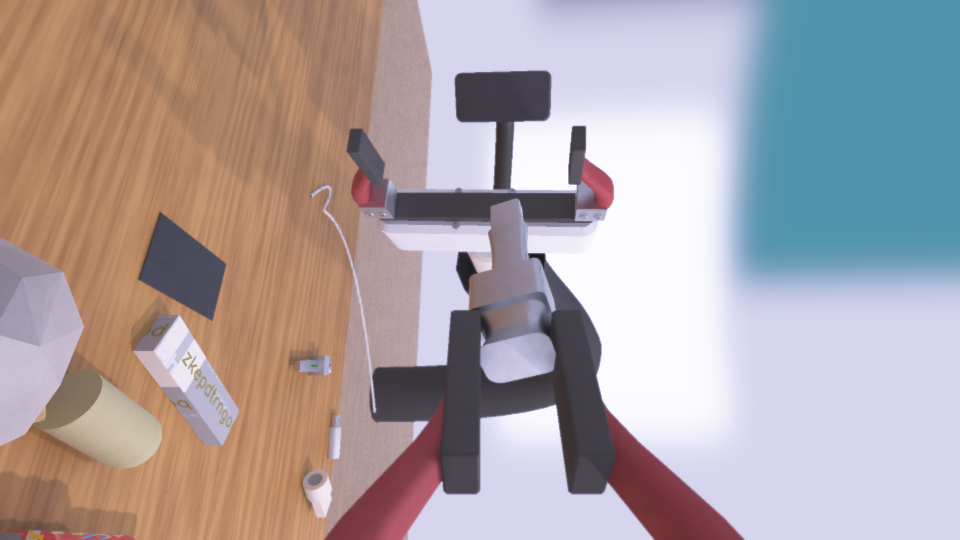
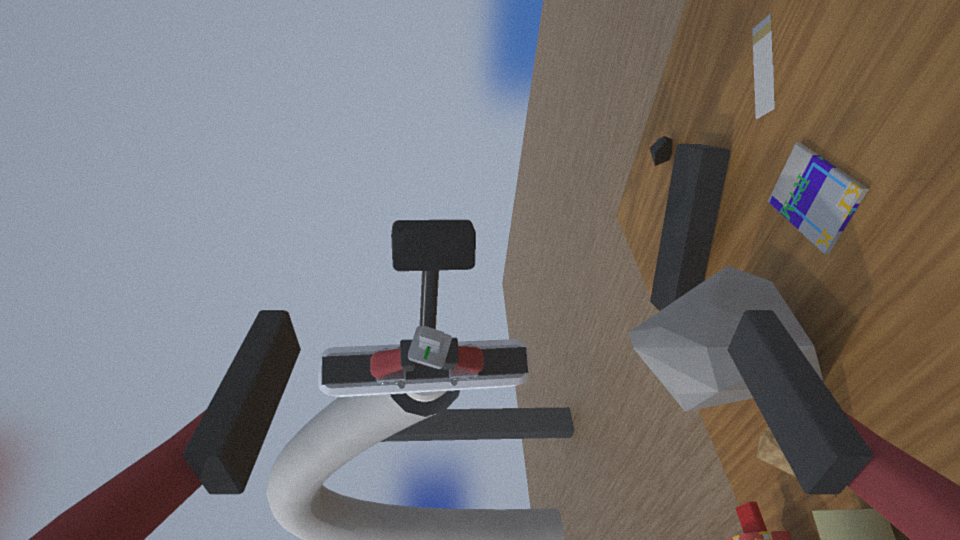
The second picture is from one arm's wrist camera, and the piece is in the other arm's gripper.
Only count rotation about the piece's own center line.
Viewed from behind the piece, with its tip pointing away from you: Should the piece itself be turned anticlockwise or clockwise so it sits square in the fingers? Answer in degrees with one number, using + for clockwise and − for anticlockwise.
+19.4
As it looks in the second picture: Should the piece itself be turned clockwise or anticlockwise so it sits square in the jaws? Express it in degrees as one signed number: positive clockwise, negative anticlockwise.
-19.4
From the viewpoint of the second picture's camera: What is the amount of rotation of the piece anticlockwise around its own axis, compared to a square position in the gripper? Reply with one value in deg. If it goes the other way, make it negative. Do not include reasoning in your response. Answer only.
-19.4
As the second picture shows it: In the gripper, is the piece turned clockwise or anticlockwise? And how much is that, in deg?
Clockwise, 19.4°
